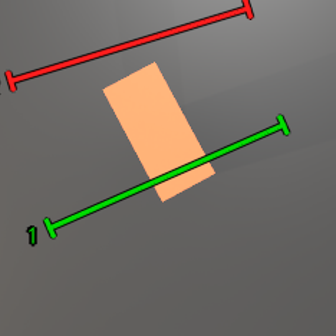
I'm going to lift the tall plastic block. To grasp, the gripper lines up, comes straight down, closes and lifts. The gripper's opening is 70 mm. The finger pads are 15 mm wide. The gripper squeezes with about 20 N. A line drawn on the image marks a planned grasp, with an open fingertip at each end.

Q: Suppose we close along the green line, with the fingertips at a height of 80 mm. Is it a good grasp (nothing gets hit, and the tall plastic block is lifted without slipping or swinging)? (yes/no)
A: yes
